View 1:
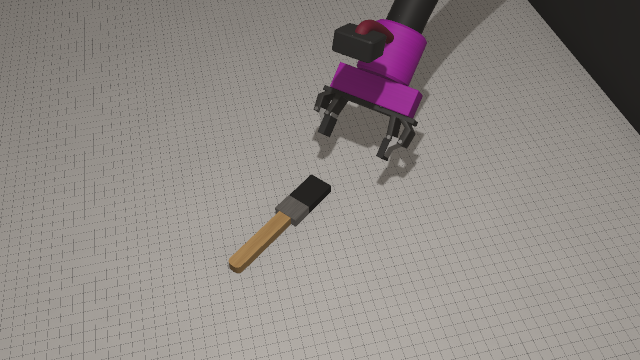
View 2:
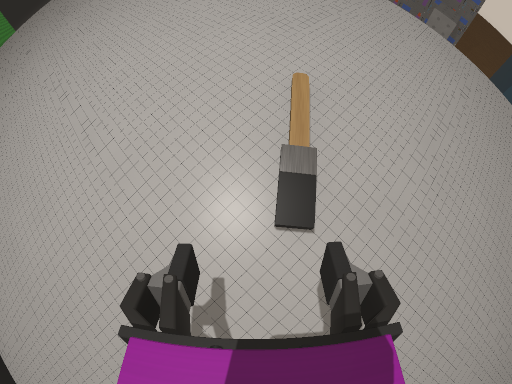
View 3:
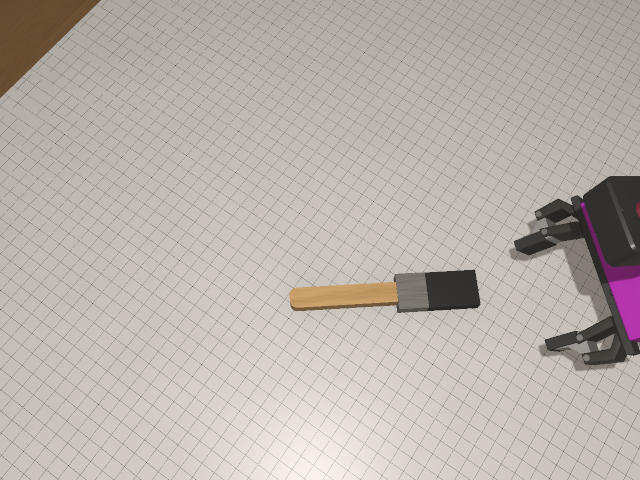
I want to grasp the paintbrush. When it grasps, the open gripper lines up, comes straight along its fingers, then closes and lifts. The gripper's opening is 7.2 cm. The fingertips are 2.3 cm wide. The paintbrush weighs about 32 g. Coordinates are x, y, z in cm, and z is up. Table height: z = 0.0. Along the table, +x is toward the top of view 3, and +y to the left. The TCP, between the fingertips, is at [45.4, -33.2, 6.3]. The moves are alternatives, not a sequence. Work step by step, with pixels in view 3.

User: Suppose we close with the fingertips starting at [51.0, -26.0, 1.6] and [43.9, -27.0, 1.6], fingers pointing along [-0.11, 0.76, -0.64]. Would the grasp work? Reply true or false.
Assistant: Open fingertips: [429, 249] and [446, 328]
Their height above the table: 1.6 cm
Way in: clear.
The fingers overlap it by 0.8 cm from their tips.
Width at the pads: 3.2 cm
Once gripped, the pads press on it about 5° from head-on.
Weight: about 32 g
Center of mass: [394, 293]
The pads can hold that.
Answer: true

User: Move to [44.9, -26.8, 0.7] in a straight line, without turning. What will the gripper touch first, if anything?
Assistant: Path of the gripper's tip: [536, 295] to [441, 318]
Height above the table: 6.3 cm to 0.7 cm
After 6.5 cm, a finger hits the paintbrush at [458, 273].
Answer: The paintbrush

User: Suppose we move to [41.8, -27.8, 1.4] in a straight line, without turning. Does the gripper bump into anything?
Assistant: Path of the gripper's tip: [536, 295] to [458, 353]
Height above the table: 6.3 cm to 1.4 cm
After 6.9 cm, a finger hits the paintbrush at [464, 303].
Answer: Yes.
